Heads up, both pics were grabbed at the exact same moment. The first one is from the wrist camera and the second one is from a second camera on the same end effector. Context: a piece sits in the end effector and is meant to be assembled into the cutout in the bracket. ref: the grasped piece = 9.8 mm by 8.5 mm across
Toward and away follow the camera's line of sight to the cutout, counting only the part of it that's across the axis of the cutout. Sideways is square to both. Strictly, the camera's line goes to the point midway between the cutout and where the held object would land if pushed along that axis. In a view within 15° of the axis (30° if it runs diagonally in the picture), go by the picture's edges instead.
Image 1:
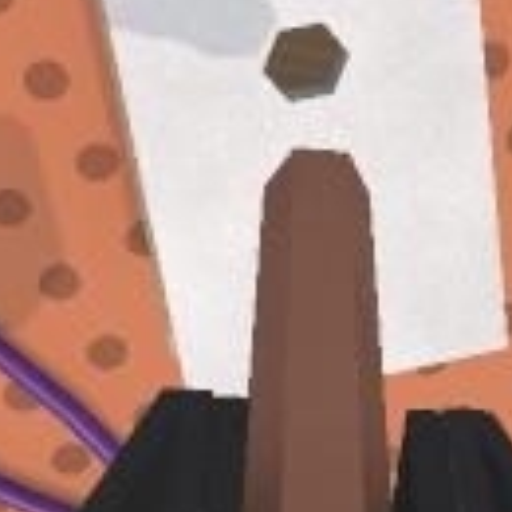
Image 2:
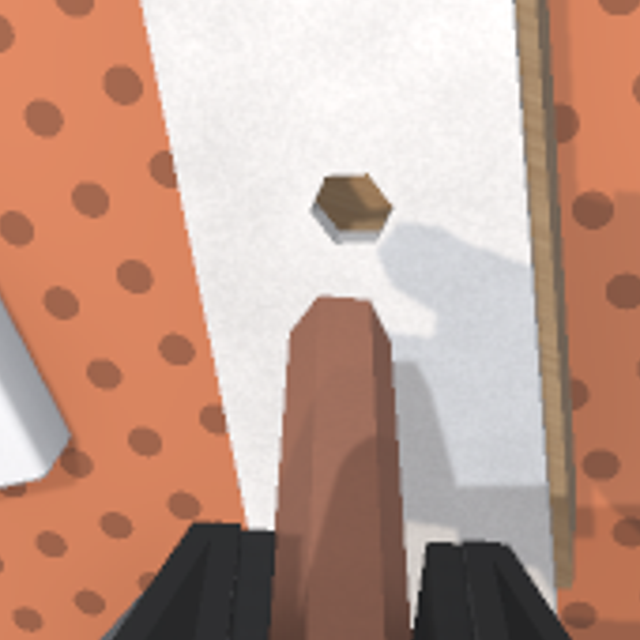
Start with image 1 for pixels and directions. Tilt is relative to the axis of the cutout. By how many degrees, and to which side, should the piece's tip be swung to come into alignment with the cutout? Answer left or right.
10 degrees, left

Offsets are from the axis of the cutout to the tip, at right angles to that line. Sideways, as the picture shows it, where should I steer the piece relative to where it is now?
Further right

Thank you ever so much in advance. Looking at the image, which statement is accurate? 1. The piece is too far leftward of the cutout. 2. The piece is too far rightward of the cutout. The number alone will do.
1

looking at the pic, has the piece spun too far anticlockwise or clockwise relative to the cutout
clockwise

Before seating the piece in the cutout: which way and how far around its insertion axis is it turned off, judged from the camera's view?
clockwise 13°

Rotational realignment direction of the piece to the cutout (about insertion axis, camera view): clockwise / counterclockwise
counterclockwise
